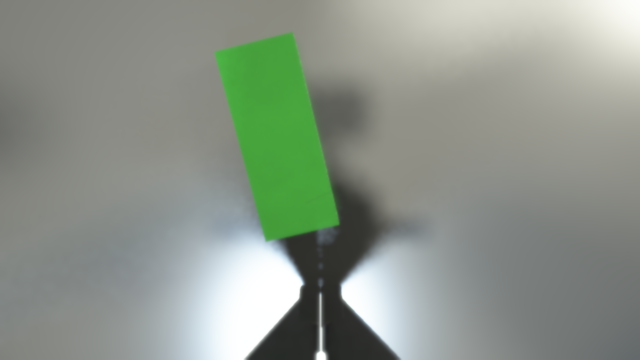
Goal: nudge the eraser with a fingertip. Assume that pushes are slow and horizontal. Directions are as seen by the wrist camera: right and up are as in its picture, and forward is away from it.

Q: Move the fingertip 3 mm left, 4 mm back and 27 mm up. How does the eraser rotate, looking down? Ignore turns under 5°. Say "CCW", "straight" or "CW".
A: straight

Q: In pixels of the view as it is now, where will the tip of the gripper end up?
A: (311, 214)
